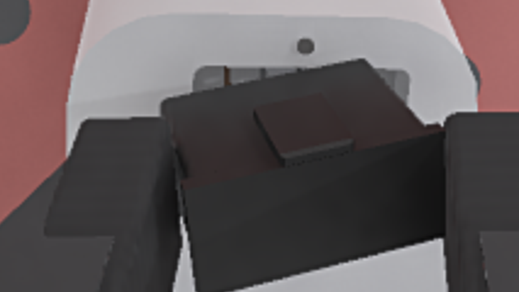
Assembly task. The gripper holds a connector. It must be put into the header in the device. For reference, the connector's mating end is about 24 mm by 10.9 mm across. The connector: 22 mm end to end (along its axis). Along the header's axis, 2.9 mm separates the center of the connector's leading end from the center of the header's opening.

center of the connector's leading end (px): (270,121)
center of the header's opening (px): (300,112)
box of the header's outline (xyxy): [190, 65, 411, 156]
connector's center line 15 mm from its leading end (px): (305,181)
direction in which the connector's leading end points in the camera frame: [-0.31, -0.22, 0.92]
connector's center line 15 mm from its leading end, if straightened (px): (277,200)
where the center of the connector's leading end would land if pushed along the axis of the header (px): (269,108)
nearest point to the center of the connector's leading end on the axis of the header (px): (302,125)
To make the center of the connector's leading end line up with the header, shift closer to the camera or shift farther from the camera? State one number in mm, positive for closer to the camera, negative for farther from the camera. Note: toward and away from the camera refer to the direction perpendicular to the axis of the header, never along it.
-1.1
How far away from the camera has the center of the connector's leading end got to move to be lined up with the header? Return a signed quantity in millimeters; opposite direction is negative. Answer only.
1.1
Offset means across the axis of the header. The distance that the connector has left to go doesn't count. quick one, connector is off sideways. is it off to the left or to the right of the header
to the left
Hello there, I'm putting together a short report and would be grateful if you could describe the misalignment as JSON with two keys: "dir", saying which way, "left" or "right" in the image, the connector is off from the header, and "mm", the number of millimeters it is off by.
{"dir": "left", "mm": 3.5}
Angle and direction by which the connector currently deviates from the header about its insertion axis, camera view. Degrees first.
8.3° counterclockwise
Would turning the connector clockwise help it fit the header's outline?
Yes.
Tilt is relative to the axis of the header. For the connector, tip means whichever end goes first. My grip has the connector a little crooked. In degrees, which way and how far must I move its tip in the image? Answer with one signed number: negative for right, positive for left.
-11.5°
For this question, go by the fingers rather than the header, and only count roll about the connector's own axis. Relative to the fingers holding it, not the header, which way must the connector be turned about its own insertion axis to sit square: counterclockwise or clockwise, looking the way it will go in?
Clockwise
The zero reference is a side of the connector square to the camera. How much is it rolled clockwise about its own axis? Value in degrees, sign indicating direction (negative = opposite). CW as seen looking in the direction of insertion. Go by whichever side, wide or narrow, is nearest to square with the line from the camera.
21.6
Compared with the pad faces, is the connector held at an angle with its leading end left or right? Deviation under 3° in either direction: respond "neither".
left
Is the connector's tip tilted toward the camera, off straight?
No.
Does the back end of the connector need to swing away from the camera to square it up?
Yes
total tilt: 12.8°
